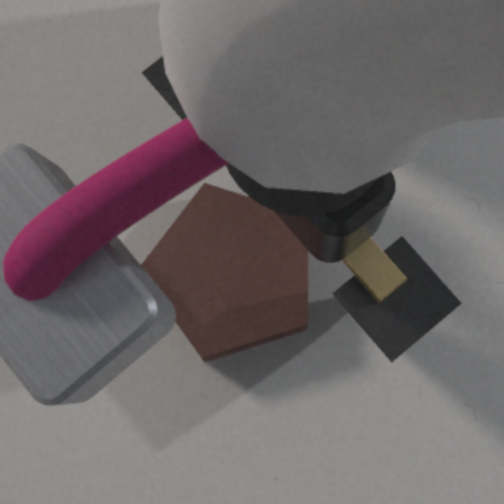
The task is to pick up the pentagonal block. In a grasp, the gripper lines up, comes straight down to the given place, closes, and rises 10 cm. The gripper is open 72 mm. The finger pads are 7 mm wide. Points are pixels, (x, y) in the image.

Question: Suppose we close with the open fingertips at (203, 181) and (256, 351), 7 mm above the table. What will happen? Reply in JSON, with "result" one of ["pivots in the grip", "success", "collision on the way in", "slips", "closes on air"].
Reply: {"result": "success"}
